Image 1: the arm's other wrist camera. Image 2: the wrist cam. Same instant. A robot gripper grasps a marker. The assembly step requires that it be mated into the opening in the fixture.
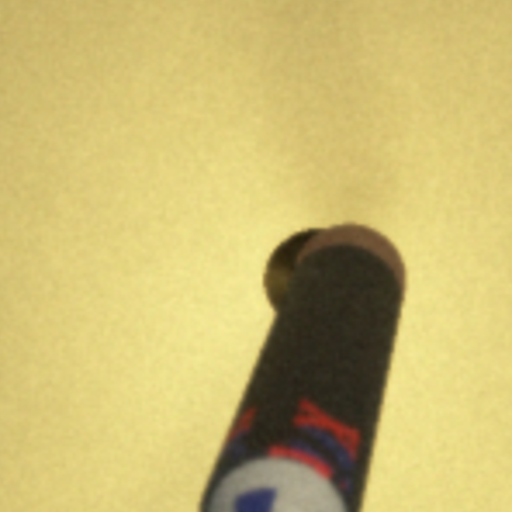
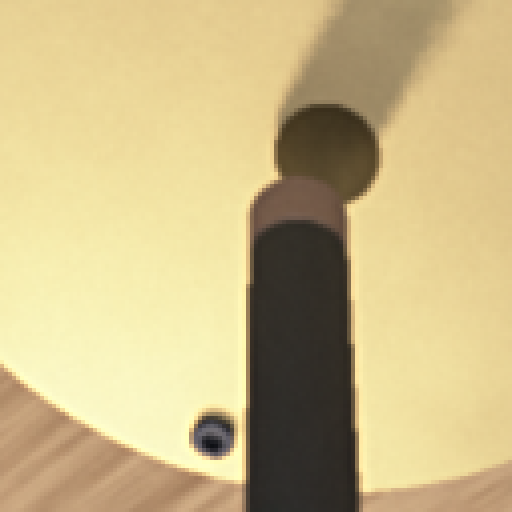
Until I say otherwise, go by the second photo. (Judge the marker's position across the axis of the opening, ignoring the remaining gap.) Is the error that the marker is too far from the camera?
Yes

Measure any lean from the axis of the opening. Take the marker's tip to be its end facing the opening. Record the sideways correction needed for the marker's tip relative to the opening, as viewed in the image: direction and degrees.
Right, 6°

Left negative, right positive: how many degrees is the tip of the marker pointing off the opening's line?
-6°

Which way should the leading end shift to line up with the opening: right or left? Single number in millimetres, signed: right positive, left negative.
2.7

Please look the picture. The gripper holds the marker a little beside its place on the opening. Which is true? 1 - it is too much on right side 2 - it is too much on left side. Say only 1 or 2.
2

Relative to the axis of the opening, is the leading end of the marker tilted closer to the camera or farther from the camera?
Closer

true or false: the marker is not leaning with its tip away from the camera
true

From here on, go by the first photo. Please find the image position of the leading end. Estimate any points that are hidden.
(351, 276)

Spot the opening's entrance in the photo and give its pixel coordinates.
(322, 282)

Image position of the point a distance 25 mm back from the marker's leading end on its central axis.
(329, 350)

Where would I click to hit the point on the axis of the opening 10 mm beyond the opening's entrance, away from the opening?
(319, 323)

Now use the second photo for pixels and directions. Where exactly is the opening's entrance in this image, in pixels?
(327, 156)

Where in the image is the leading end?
(298, 214)

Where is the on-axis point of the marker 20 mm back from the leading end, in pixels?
(299, 322)

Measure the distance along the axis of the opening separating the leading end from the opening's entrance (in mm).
7.0

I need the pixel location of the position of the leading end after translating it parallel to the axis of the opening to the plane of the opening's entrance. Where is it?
(301, 188)

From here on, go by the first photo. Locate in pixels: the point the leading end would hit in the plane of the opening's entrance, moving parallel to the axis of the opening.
(352, 248)

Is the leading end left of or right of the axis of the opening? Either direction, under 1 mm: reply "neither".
Right

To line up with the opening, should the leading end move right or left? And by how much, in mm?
3.2 mm left
